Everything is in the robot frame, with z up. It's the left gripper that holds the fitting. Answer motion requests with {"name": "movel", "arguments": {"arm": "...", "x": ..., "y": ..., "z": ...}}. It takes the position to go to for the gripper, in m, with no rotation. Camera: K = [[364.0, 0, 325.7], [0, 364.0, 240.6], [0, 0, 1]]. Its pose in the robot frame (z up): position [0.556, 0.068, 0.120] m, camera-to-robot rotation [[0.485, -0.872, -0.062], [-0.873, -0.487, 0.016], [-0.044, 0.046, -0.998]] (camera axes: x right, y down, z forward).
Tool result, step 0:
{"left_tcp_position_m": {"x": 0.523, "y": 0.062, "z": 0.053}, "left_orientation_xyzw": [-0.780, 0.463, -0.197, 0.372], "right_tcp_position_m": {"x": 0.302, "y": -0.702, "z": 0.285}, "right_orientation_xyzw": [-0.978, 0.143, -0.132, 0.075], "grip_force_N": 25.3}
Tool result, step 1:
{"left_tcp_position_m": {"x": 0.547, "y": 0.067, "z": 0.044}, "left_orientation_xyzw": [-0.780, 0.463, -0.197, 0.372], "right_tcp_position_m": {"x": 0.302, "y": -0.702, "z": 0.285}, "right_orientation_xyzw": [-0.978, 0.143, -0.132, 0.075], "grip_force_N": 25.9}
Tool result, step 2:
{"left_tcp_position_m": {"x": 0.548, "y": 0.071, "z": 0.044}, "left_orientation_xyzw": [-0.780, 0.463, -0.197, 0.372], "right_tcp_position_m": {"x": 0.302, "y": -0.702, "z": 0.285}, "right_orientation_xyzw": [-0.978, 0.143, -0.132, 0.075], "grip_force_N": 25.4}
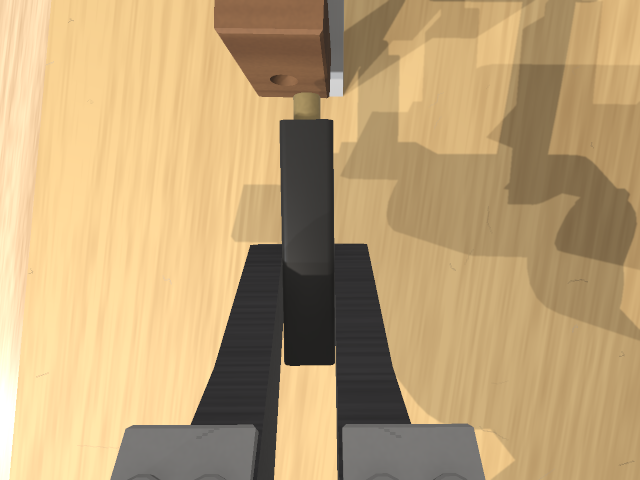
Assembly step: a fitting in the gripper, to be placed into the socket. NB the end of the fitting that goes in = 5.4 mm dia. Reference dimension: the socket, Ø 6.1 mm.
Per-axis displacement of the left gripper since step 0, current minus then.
{"x": 0.025, "y": 0.009, "z": -0.009}
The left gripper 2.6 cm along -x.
{"name": "movel", "arguments": {"arm": "left", "x": 0.522, "y": 0.071, "z": 0.044}}
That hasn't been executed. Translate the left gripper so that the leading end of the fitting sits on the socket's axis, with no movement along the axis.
{"name": "movel", "arguments": {"arm": "left", "x": 0.545, "y": 0.076, "z": 0.037}}
